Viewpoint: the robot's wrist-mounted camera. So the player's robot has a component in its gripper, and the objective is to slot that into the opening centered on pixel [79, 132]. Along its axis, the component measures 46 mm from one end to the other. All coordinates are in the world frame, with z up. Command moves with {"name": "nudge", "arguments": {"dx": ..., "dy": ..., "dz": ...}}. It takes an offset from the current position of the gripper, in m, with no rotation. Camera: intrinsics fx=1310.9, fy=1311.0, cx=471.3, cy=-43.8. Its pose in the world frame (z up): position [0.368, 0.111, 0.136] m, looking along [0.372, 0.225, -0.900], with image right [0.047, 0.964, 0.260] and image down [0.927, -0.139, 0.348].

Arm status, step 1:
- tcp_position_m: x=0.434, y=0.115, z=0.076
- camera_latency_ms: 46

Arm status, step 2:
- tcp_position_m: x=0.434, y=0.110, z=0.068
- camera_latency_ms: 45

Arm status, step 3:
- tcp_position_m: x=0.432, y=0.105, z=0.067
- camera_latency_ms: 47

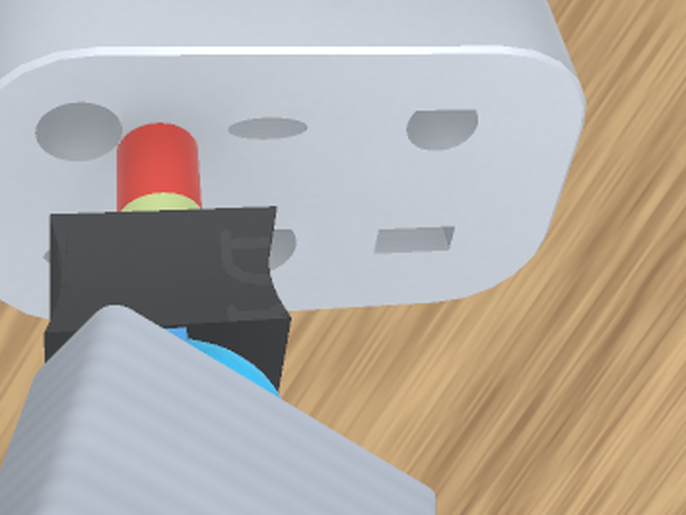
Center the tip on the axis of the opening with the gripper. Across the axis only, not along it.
{"name": "nudge", "arguments": {"dx": -0.003, "dy": -0.006, "dz": 0.000}}
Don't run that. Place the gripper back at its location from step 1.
{"name": "nudge", "arguments": {"dx": 0.002, "dy": 0.010, "dz": 0.009}}
